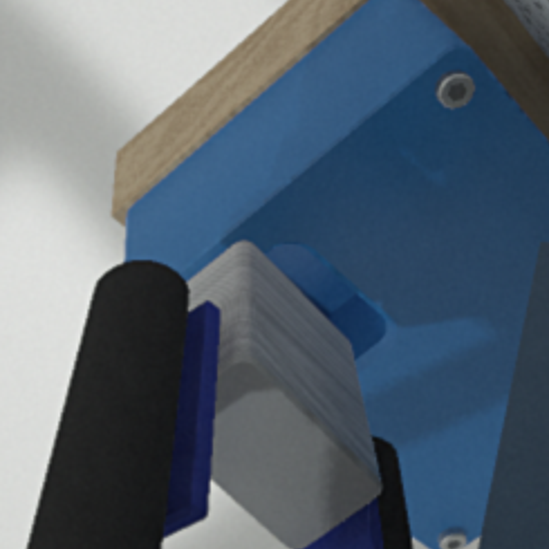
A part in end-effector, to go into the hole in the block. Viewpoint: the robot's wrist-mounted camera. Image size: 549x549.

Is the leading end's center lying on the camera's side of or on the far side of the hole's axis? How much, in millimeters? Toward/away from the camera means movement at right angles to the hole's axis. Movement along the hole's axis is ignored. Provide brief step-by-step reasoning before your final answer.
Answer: Leading end at (264, 321), hole at (304, 322)
Gap along the axis ≈ 11.8 mm
Pushed straight in, it lands at (254, 266)
Its miss has a component of 67.1 px towards the camera
Scale that way ≈ 4.91 px/mm
Offset = 67.1 / 4.91 = 13.7 mm
=> 13.7 mm to the camera's side
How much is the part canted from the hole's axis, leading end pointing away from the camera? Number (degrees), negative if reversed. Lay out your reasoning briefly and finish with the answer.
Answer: Leading end at (264, 321)
20 mm back along its center line: (269, 427)
If it were straight, that would be at (289, 446)
The difference has a component of 20.2 px towards the camera
At about 6.16 px/mm, that's 20.2 / 6.16 = 3.3 mm
Its tail end leans asin(3.3 / 20) = 9° that way, so its leading end points away from the camera
=> 9
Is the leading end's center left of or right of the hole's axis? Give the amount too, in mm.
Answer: 5.8 mm left
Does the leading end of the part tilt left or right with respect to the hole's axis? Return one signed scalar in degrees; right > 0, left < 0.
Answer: 5
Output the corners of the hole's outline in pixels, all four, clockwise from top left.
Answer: (204, 310), (291, 240), (399, 334), (317, 396)
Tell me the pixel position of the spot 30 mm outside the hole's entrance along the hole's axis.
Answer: (351, 495)
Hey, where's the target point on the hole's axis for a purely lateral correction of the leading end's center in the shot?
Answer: (320, 380)
